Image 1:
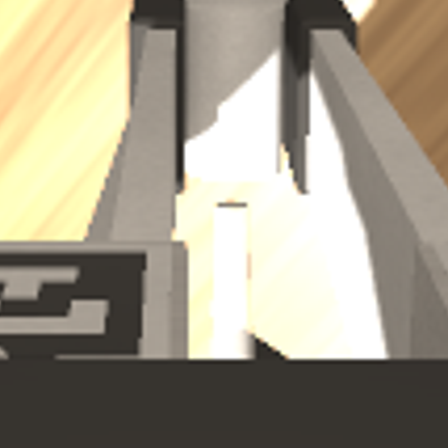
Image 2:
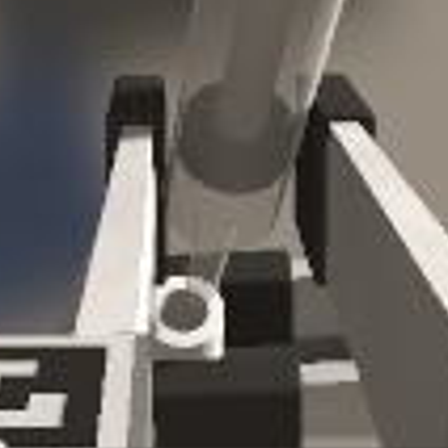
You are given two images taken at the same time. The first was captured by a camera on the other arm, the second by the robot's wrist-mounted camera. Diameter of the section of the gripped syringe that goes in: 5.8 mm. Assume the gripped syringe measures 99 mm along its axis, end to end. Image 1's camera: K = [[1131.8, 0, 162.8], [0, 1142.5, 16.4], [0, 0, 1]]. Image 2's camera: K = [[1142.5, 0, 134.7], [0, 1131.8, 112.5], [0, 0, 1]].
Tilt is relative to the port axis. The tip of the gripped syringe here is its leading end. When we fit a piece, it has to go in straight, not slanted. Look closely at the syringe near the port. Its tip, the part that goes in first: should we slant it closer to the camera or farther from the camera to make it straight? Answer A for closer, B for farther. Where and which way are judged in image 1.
A
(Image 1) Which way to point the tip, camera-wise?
Toward the camera.
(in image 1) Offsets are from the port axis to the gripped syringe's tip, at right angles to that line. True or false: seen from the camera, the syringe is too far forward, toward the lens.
True
